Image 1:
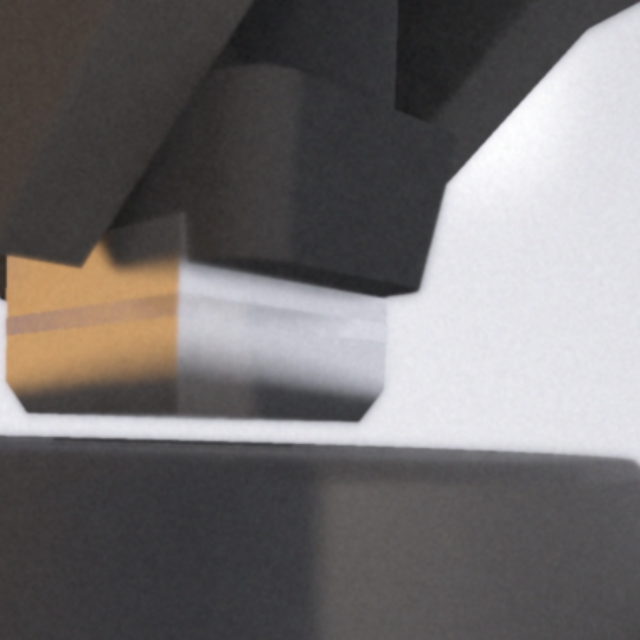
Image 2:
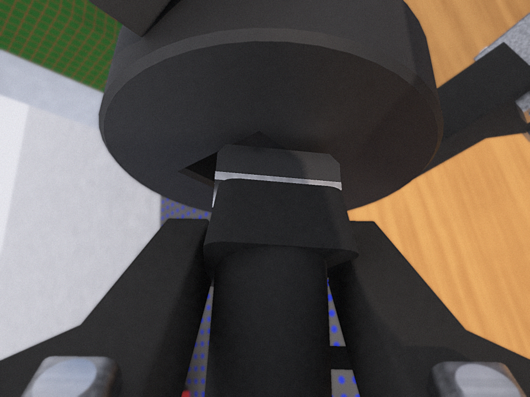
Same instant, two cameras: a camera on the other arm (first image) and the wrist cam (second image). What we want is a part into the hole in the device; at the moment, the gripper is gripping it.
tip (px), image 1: (190, 419)
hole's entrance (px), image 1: (171, 441)
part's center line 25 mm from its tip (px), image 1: (199, 96)
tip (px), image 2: (271, 173)
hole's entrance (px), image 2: (255, 175)
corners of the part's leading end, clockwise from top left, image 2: (226, 144), (329, 154), (305, 195), (223, 189)
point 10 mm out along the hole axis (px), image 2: (253, 219)
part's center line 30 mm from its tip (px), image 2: (266, 332)
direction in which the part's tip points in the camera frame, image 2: [0.03, -0.92, 0.40]
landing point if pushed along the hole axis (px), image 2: (271, 164)
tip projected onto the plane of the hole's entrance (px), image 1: (189, 443)

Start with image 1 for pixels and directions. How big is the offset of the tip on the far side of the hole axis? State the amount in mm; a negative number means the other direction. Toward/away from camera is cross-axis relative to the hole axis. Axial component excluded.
-5.6

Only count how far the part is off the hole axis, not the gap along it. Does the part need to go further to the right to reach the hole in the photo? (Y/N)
N

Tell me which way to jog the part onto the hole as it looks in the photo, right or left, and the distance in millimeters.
Left, 1.5 millimeters

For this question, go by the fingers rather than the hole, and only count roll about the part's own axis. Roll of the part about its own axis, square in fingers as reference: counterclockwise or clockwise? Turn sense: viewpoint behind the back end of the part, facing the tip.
clockwise

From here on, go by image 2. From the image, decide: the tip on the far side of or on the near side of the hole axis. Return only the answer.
near side

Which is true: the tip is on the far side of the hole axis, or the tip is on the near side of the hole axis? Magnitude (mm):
near side, 4.9 mm

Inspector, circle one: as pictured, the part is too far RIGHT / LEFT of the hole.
Right

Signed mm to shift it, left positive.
3.1 mm
